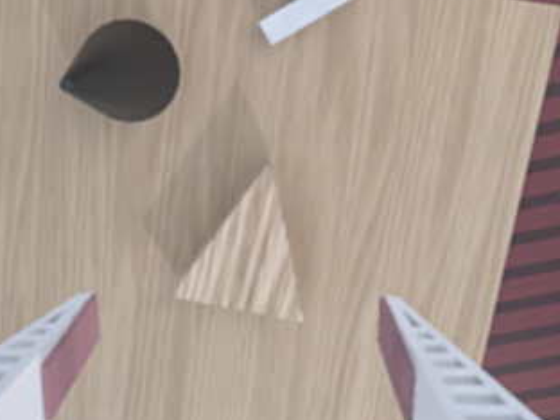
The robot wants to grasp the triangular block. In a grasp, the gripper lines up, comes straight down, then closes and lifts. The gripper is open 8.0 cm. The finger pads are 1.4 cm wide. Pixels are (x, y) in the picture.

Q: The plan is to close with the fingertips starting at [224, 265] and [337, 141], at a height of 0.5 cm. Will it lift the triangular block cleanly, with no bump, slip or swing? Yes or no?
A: No
